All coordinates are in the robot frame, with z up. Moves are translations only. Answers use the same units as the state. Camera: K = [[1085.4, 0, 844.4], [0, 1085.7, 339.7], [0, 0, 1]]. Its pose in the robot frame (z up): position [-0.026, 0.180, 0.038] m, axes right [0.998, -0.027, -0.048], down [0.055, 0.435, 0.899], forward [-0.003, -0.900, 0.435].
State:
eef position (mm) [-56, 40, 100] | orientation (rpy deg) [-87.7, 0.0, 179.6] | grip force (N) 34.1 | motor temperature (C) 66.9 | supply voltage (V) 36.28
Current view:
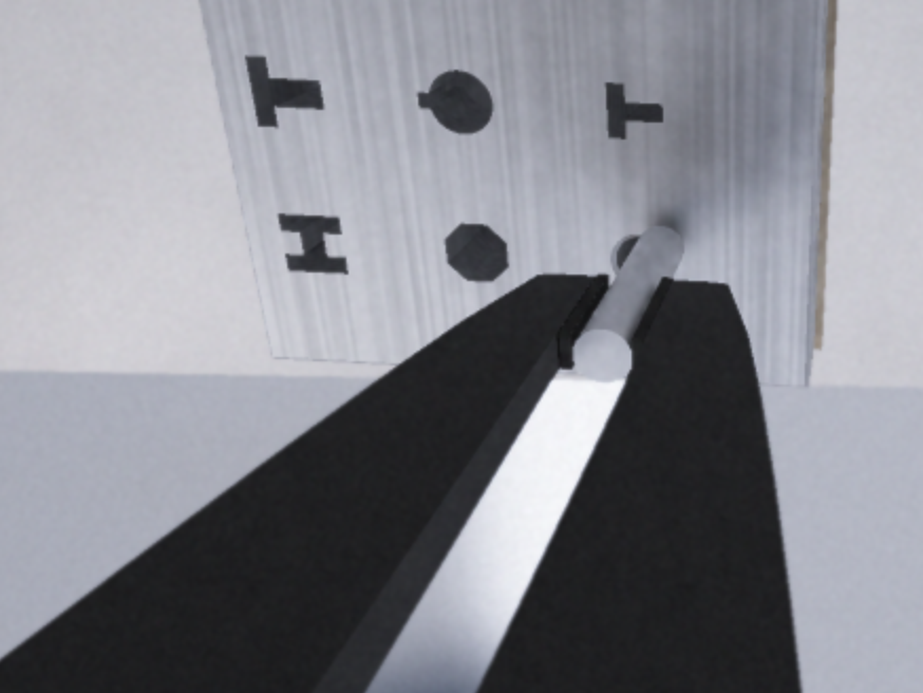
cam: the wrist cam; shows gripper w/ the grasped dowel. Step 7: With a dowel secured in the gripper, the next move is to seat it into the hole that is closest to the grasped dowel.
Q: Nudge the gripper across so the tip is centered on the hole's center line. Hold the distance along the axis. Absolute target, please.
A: [-60, 40, 104]
